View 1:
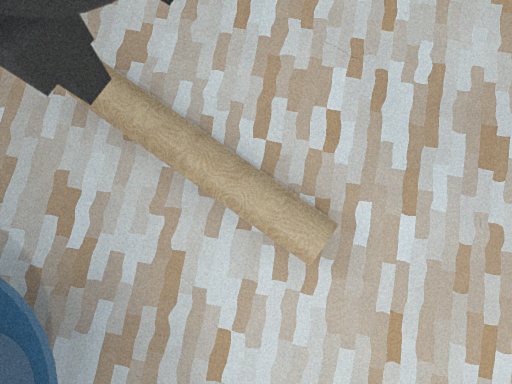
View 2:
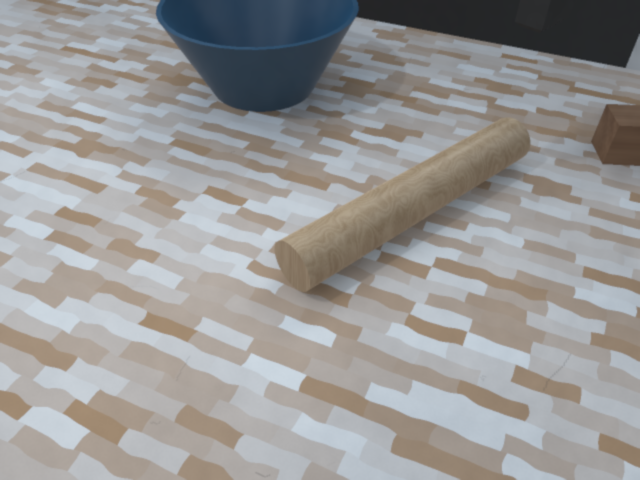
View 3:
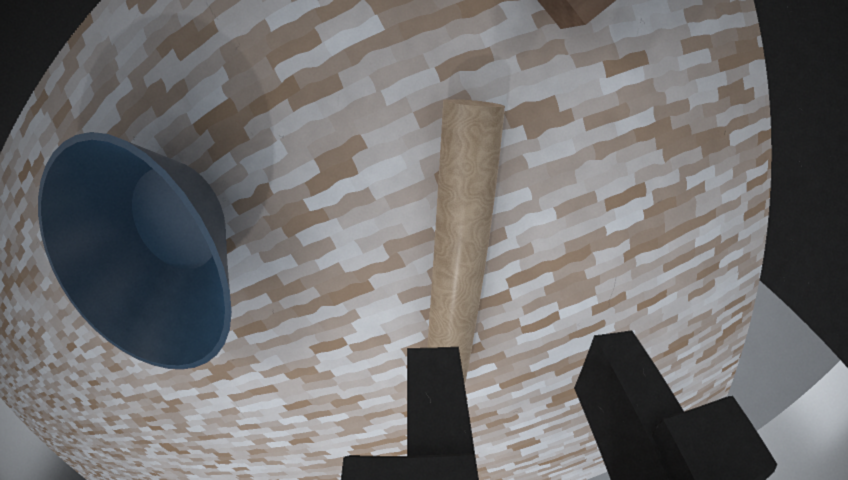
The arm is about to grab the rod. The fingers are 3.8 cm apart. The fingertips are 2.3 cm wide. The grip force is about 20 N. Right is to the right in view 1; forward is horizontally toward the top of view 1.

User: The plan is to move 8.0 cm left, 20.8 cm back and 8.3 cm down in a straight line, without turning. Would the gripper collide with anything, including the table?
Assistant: Yes
